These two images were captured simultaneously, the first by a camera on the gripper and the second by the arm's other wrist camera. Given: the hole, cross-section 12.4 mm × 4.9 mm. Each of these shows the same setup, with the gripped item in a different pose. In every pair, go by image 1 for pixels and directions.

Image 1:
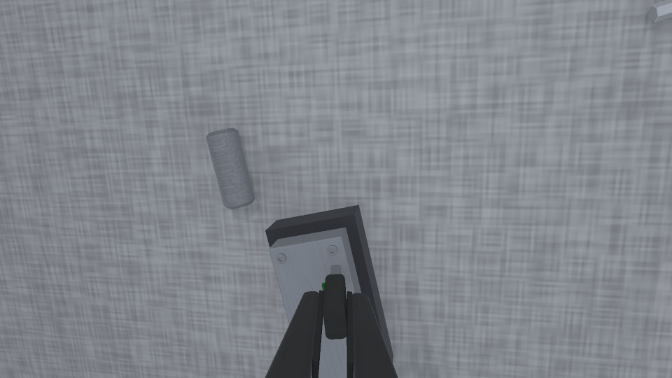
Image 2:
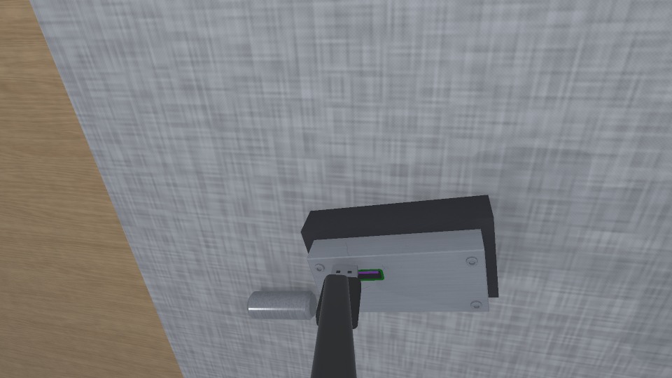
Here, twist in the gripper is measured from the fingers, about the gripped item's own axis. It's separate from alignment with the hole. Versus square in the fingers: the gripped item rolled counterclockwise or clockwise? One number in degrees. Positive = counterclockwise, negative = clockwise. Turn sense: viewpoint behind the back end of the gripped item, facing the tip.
6
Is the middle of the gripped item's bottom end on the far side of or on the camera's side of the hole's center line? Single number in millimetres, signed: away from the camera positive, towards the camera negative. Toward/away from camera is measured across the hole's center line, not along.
-11
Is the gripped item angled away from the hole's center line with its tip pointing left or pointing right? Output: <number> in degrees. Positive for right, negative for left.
-10
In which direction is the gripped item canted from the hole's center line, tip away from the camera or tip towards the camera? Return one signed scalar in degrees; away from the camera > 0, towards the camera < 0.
-2
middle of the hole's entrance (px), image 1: x=331, y=295

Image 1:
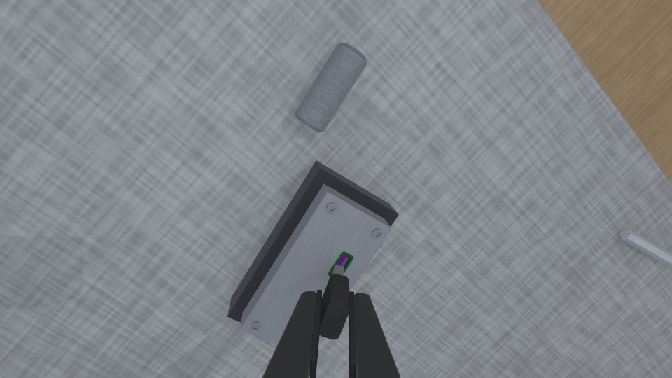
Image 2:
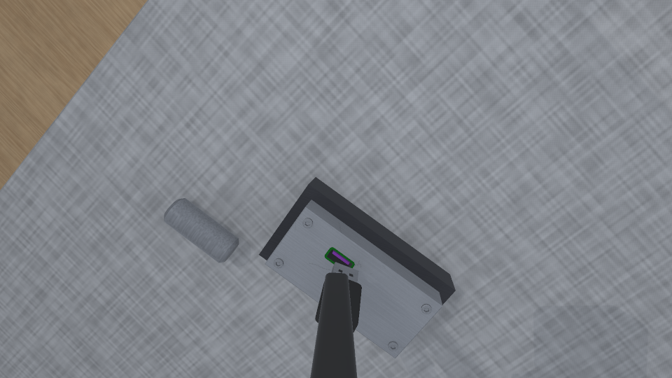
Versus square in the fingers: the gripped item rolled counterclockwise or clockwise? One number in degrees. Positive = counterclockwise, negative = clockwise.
-17
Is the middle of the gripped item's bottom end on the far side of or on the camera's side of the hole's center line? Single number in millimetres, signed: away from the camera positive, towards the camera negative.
2
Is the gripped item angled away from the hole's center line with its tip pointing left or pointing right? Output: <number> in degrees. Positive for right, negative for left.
10
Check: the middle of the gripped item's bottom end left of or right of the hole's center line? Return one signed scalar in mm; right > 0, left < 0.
-4
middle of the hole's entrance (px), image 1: x=340, y=265

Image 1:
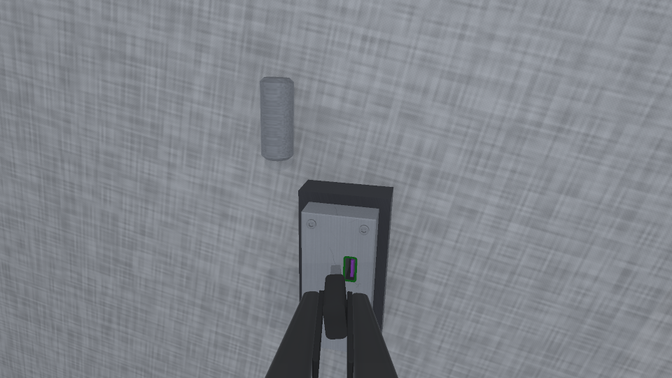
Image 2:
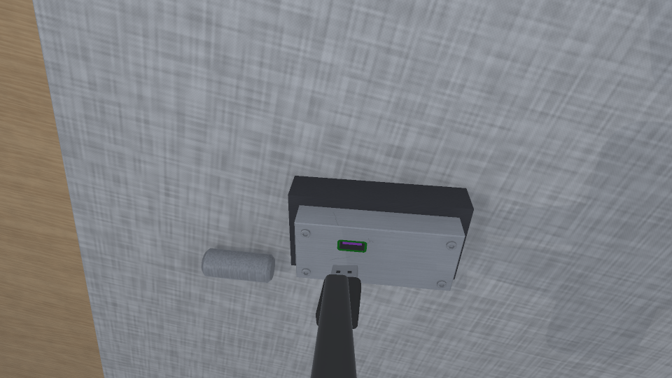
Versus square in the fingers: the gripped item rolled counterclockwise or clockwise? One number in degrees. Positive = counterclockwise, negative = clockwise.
7
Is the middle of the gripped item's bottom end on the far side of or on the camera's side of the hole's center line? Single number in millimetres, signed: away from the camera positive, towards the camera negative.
-1
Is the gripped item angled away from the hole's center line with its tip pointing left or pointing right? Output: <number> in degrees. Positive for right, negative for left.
-9
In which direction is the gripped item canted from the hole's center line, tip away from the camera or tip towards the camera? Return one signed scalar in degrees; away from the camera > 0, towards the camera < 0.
5
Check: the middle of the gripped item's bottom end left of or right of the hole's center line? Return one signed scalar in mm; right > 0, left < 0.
-5
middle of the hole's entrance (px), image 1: x=350, y=269

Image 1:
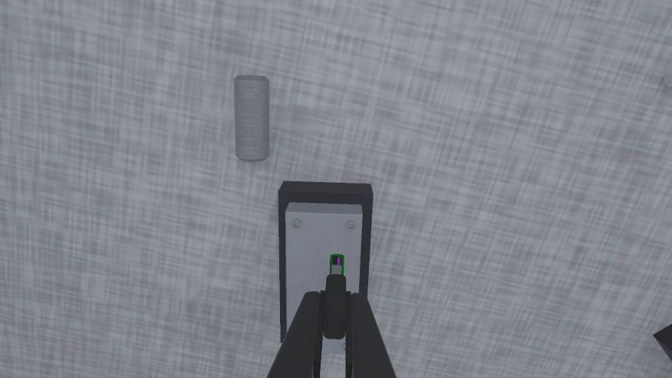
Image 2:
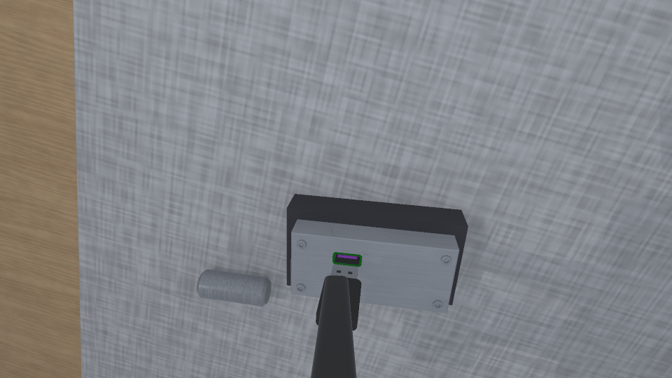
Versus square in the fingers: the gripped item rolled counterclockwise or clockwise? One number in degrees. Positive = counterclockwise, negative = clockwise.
0
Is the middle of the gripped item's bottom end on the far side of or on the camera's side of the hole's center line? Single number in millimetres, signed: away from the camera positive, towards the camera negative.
0
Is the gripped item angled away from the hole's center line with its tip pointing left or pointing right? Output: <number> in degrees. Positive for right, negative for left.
0
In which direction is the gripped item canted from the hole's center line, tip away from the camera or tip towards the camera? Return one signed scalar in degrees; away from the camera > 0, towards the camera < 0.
0
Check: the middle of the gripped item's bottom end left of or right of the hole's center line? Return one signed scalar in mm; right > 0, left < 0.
0
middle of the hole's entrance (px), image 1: x=336, y=267

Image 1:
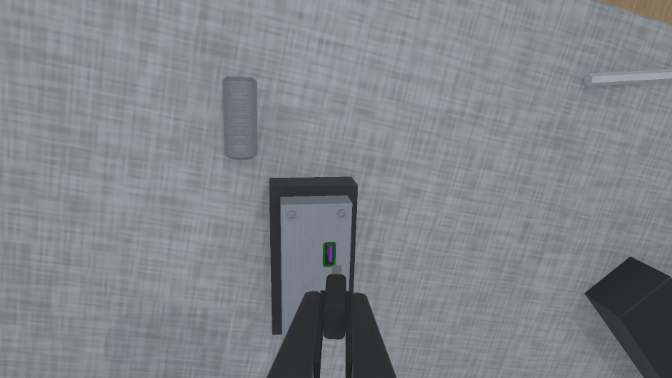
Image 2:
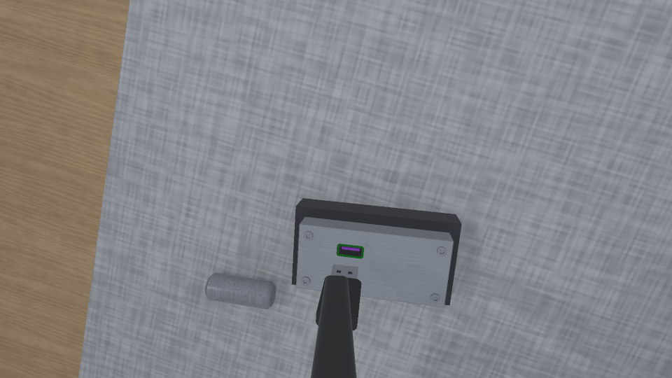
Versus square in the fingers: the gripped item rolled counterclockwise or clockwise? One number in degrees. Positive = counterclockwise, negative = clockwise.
0
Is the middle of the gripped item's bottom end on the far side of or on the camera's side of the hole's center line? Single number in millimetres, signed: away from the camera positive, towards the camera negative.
0
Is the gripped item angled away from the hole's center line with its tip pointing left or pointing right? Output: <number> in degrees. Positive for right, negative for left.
10
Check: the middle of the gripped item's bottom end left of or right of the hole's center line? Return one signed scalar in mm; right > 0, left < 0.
0
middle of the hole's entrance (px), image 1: x=329, y=254
